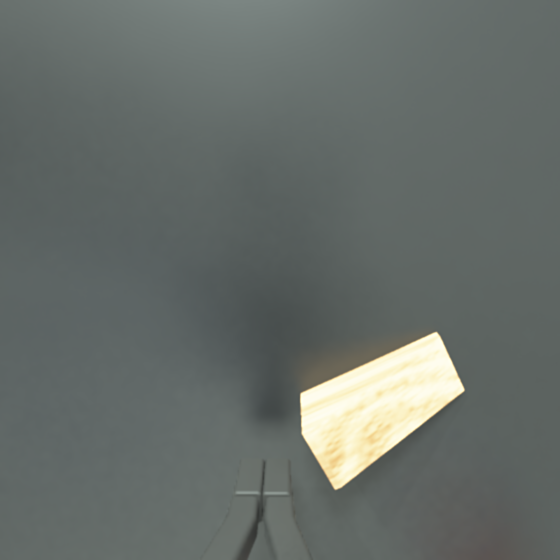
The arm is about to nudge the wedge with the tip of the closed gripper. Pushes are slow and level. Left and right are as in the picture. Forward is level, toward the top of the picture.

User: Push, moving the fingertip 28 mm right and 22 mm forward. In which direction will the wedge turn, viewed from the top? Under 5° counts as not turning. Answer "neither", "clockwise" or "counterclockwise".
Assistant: clockwise

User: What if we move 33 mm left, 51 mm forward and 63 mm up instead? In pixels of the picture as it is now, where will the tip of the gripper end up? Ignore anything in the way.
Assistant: [53, 480]

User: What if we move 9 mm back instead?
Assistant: [265, 493]
